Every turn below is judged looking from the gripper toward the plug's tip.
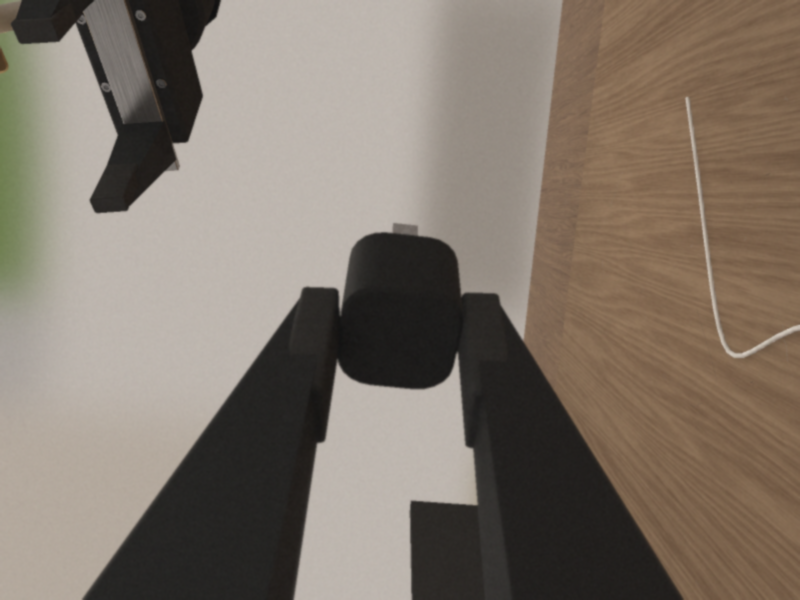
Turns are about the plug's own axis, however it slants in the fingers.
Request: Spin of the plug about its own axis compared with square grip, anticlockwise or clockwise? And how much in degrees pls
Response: clockwise, 5 degrees
